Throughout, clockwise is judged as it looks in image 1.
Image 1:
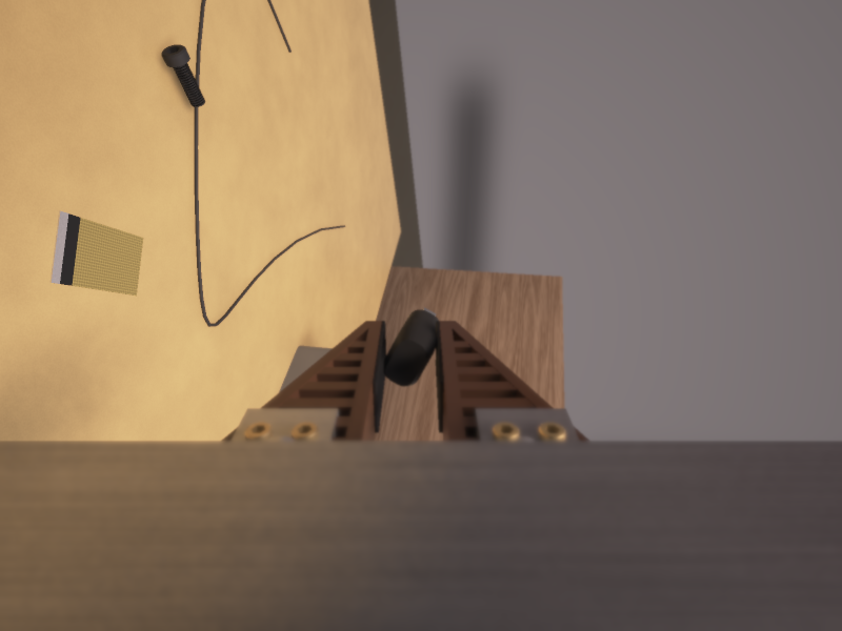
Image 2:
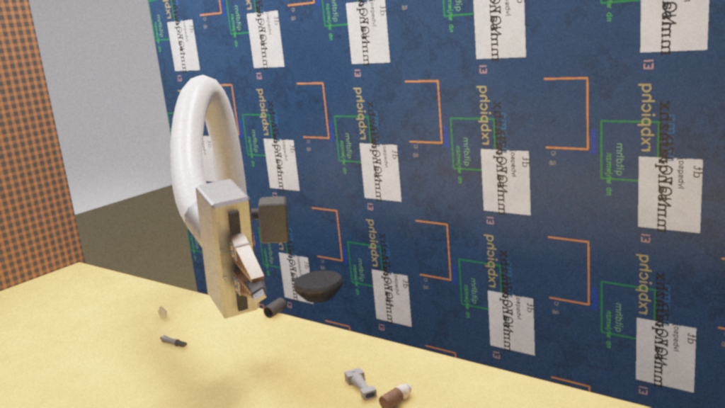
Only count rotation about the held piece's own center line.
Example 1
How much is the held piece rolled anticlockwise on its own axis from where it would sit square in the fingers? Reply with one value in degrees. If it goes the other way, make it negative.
-28
